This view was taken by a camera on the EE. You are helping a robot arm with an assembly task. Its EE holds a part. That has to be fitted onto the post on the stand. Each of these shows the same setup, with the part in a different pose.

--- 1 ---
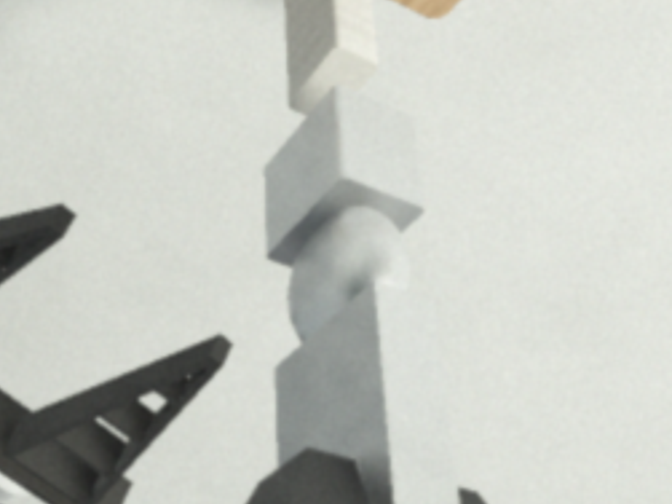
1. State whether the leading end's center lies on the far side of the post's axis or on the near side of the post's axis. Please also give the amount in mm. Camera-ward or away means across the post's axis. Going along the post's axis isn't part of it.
0 mm
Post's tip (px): (332, 87)
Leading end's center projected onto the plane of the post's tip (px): (332, 87)
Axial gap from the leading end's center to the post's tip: 13 mm

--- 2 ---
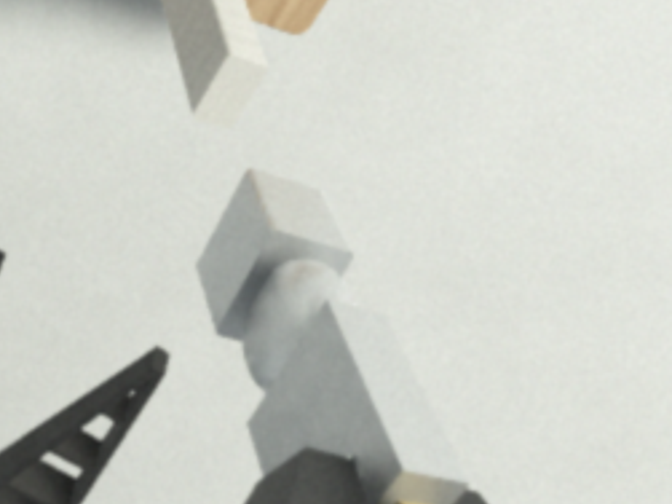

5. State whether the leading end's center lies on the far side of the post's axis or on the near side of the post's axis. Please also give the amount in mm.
Far side, 5 mm
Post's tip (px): (229, 93)
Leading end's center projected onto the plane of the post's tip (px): (224, 118)
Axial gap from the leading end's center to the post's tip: 29 mm

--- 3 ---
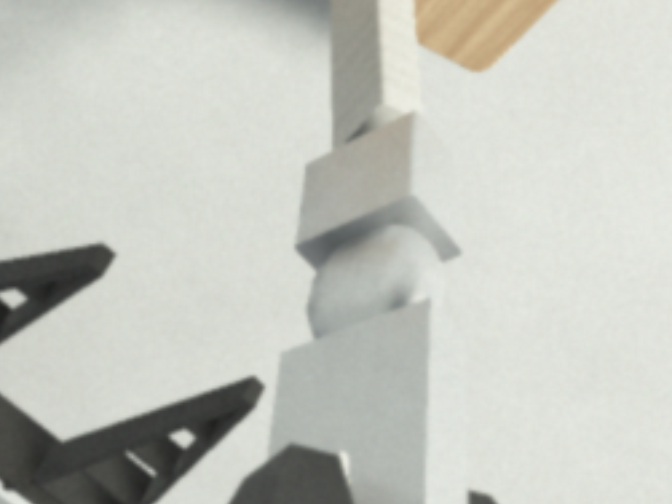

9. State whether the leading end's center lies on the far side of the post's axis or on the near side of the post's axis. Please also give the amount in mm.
Near side, 1 mm
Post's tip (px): (376, 141)
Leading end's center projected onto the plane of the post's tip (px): (381, 135)
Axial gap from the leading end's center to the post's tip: 7 mm

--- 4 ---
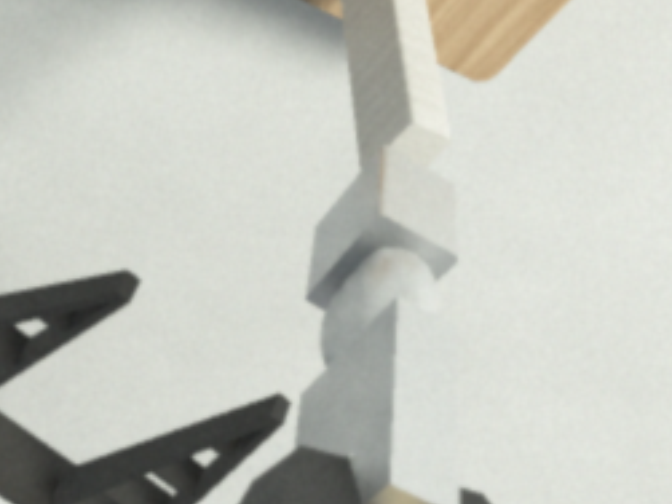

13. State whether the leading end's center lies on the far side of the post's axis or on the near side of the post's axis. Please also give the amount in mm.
Far side, 3 mm
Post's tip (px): (405, 160)
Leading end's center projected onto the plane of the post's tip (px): (379, 175)
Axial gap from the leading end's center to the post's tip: 7 mm

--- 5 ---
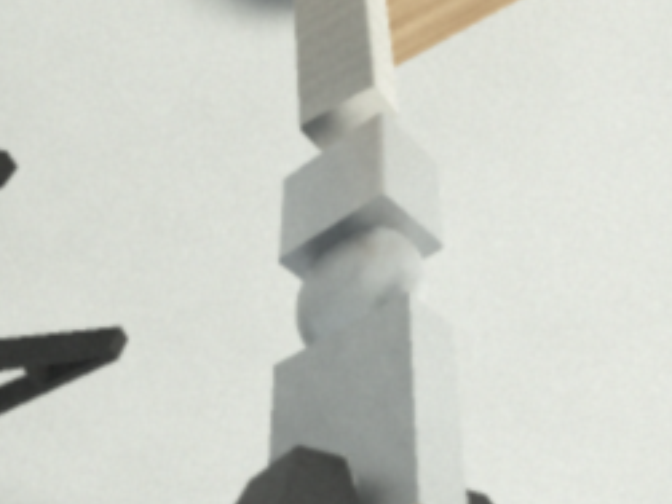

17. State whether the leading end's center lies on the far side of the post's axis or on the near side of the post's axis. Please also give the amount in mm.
Far side, 2 mm
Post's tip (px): (348, 122)
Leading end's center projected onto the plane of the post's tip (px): (355, 130)
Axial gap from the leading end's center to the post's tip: 10 mm

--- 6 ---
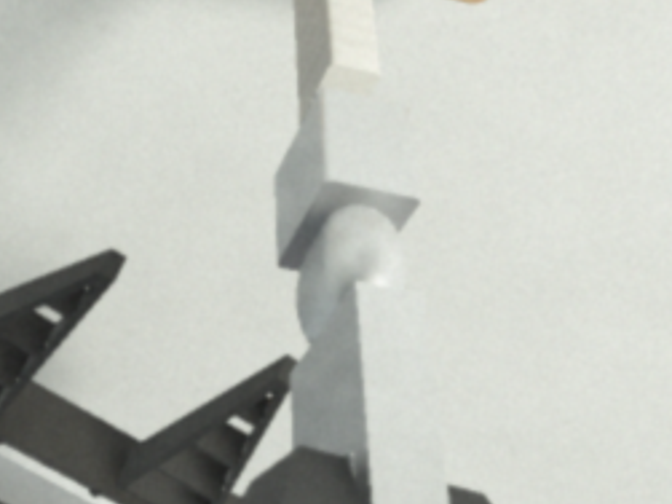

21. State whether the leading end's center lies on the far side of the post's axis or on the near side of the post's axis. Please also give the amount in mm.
0 mm
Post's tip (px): (338, 102)
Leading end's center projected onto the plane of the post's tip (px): (336, 103)
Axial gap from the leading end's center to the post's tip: 9 mm
